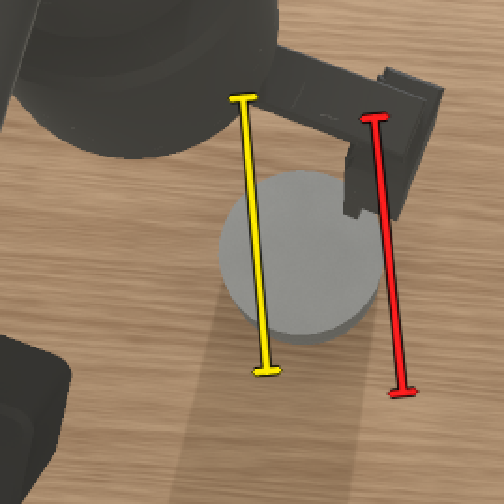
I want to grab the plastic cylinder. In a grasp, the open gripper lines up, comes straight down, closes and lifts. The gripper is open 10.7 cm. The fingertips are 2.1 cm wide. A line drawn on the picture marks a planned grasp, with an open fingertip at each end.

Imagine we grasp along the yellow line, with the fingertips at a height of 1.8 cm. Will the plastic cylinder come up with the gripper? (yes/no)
yes
